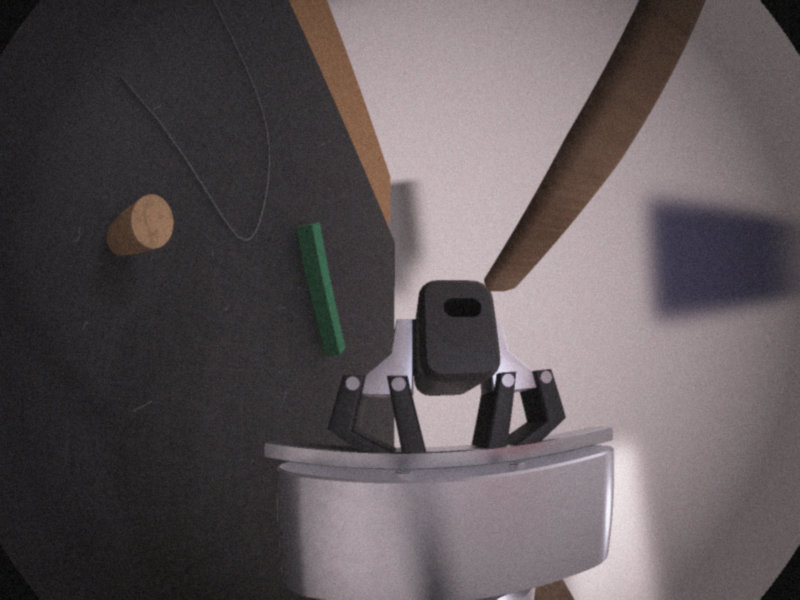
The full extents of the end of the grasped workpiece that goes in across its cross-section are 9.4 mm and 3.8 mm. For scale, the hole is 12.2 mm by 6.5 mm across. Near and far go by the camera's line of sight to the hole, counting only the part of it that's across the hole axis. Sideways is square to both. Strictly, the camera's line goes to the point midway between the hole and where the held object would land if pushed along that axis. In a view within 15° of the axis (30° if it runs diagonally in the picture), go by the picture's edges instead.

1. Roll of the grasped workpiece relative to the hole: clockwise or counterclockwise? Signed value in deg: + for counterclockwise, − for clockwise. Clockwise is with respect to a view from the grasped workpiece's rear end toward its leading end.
-1

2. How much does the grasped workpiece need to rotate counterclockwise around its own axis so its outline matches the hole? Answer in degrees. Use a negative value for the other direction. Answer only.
1

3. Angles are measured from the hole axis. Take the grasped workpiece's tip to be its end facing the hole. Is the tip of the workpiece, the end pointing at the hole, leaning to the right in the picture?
No

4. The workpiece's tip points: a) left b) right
a

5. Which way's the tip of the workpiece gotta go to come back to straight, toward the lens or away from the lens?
Toward

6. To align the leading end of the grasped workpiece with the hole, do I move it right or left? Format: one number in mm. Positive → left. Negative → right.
5.9

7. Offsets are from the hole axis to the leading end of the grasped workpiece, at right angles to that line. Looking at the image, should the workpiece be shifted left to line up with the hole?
Yes

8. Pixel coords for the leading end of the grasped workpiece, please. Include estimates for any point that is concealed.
(496, 287)

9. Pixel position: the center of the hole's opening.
(462, 307)

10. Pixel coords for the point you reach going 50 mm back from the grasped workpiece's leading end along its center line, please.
(594, 147)

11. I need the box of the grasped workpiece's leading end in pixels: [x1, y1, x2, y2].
[486, 283, 506, 291]

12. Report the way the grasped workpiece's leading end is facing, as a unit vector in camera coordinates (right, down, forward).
[0.00, 0.34, 0.94]

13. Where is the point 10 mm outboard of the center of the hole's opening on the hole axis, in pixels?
(469, 292)

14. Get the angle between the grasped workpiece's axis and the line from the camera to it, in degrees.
29°

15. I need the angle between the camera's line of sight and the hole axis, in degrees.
27°

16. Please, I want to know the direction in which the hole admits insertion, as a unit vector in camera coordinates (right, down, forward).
[0.00, 0.43, 0.90]

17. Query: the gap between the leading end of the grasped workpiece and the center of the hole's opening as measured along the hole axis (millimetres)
13.7 mm

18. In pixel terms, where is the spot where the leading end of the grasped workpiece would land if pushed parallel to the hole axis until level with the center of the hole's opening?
(483, 308)

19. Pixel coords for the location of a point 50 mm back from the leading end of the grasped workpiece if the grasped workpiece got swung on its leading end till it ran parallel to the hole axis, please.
(582, 127)
